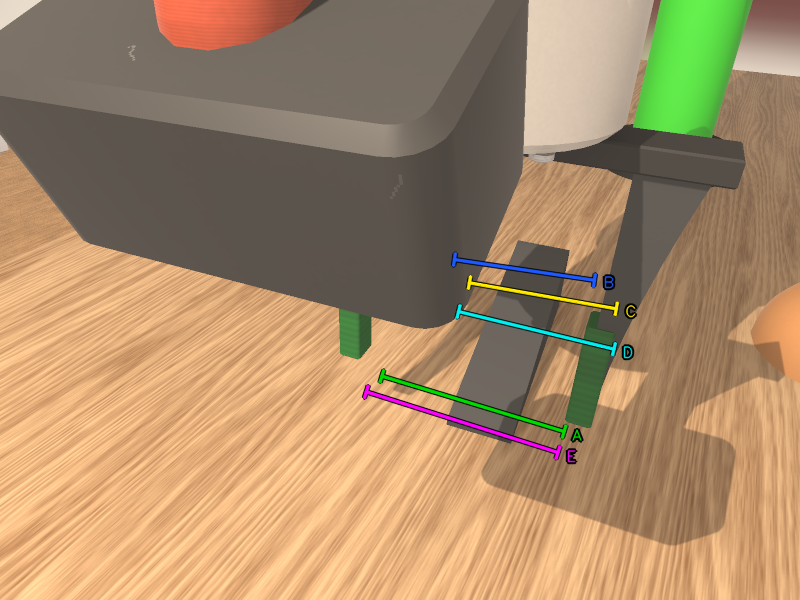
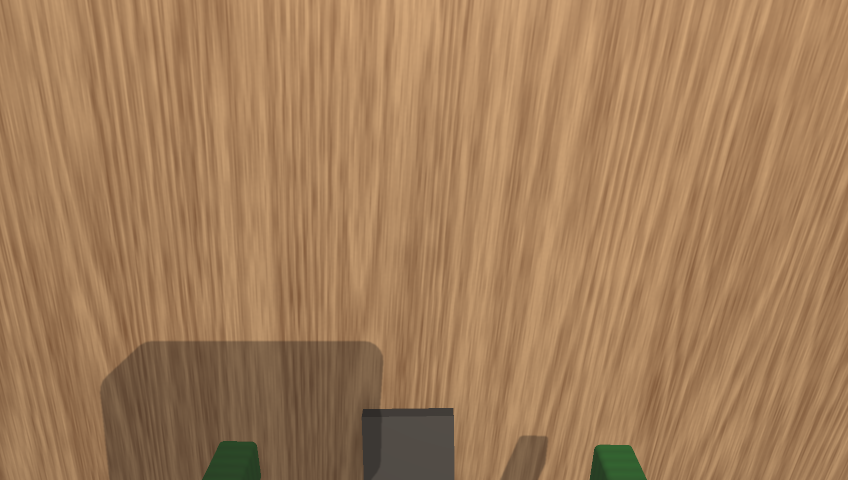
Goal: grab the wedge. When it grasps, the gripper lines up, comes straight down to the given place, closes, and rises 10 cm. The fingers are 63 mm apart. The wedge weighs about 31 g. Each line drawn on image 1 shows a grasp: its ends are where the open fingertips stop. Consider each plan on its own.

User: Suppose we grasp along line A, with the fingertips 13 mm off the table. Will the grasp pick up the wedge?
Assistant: No

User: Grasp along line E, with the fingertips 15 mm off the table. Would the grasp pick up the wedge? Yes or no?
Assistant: No

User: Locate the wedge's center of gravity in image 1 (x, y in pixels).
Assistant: (520, 320)
